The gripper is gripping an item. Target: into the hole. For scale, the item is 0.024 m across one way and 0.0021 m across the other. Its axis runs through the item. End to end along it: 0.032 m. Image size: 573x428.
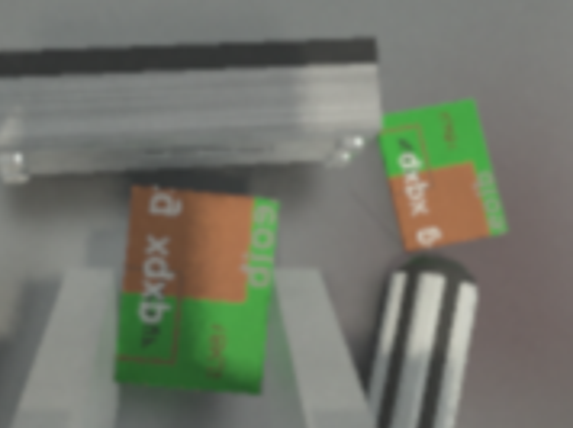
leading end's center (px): (205, 194)
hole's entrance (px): (207, 152)
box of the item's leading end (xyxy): [132, 186, 278, 202]
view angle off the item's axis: 78 degrees
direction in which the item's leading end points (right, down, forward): [0.09, -0.99, 0.13]
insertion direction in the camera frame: [-0.07, -0.99, 0.14]
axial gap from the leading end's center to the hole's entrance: 14.5 mm
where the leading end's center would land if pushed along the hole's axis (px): (198, 109)

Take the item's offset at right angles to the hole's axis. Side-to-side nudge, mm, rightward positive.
1.0 mm

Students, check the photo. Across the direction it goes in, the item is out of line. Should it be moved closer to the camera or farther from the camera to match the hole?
Farther

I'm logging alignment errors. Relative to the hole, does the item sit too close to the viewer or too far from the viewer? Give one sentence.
It sits too close to the viewer.

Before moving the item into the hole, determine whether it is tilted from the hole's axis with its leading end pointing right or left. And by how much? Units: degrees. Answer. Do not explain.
10 degrees right

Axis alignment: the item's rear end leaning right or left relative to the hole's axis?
left

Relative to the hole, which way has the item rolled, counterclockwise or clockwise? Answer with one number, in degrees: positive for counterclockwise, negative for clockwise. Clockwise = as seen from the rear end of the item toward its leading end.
6
